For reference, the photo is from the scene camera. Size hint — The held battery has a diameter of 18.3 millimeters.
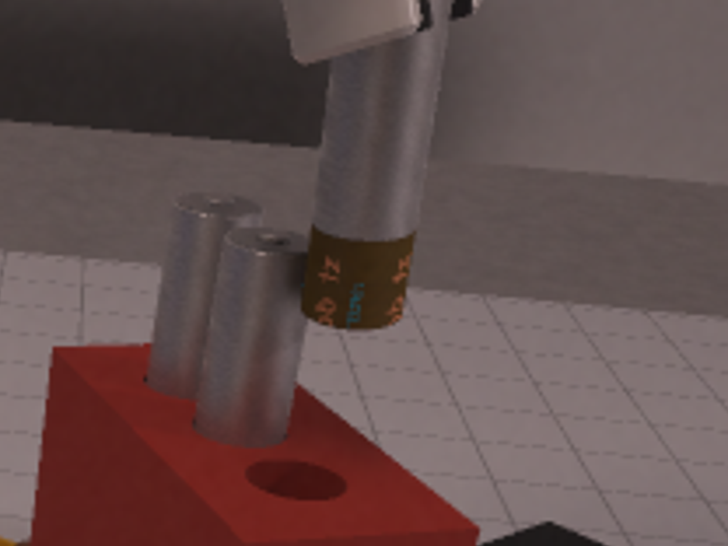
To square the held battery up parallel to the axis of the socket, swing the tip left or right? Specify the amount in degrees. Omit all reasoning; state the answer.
left, 3.4°
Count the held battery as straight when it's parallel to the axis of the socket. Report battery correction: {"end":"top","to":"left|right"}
{"end":"top","to":"right"}
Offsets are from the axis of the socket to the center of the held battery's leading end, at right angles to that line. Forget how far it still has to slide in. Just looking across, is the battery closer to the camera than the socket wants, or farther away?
farther away
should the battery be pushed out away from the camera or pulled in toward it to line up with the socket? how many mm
pulled in toward the camera, 13.7 mm
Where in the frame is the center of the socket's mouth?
(295, 479)
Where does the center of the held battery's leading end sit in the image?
(351, 313)
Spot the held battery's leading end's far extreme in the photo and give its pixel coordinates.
(354, 295)
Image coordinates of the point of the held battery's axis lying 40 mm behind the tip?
(382, 89)
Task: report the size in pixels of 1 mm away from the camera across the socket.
2.0
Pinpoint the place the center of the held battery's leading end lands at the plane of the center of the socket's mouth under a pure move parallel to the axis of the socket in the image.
(321, 456)
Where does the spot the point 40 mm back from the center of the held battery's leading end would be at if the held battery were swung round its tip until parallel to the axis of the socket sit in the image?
(397, 86)
